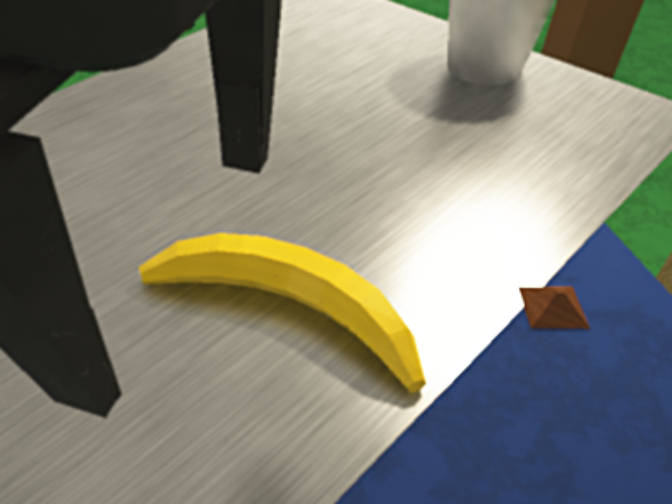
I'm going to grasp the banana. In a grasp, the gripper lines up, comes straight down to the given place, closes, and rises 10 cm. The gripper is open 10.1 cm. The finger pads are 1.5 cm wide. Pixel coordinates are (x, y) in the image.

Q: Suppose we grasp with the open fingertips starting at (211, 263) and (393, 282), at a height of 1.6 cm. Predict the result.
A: A finger hits the banana on the way in.
